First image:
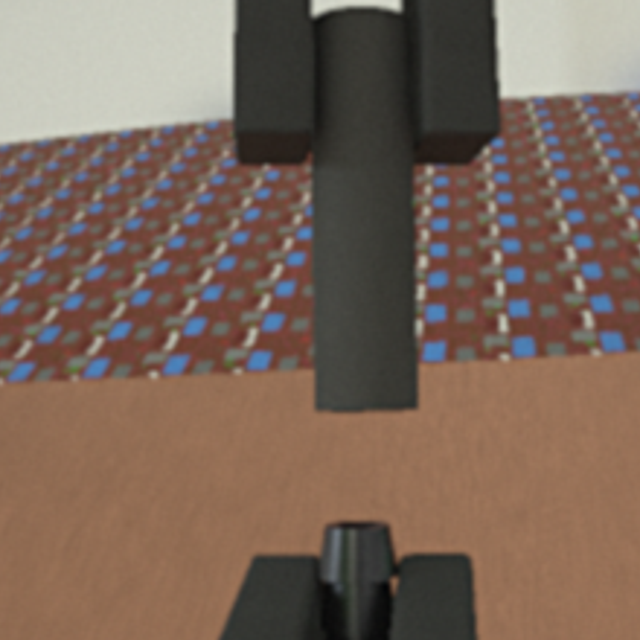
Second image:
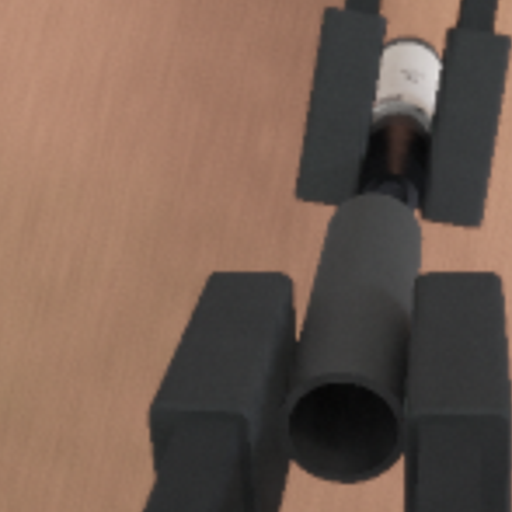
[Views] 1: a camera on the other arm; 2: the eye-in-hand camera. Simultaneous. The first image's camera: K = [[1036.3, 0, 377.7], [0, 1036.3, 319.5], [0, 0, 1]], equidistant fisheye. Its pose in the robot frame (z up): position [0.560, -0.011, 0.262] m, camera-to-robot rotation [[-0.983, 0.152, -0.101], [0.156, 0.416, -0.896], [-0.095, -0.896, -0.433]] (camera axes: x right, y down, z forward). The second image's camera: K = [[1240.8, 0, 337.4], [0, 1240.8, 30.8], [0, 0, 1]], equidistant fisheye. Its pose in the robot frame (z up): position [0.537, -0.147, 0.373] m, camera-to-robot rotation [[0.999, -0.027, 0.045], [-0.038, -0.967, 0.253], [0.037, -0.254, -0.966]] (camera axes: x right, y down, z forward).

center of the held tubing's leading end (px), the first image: [366, 410]
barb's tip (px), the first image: [357, 524]
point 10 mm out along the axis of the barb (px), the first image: [355, 451]
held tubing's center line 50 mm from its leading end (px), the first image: [360, 50]
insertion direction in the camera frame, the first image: [0.02, 1.00, -0.05]
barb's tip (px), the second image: [390, 199]
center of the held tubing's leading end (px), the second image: [374, 237]
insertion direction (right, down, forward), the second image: [0.09, -0.23, 0.97]
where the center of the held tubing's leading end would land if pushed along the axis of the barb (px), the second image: [380, 200]
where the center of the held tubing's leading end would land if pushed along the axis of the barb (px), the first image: [369, 524]
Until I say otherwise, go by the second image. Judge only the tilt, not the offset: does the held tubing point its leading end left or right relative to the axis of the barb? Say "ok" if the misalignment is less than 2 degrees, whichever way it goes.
ok
